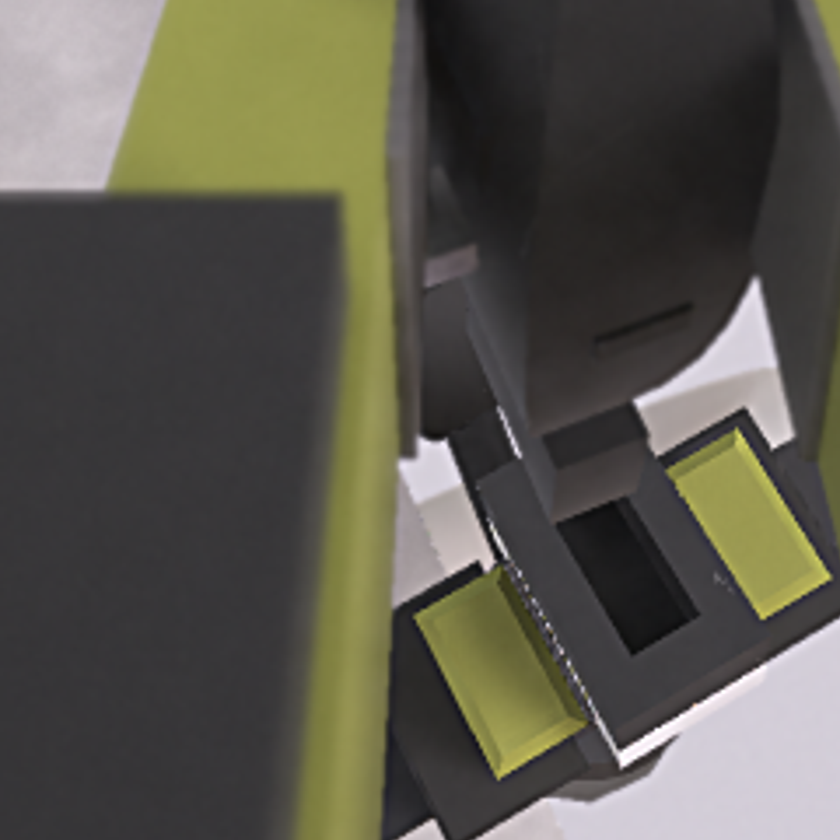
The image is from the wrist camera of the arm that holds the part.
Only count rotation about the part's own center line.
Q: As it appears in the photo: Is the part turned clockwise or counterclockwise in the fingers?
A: counterclockwise
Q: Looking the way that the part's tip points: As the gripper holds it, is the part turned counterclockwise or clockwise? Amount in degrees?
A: counterclockwise, 22 deg
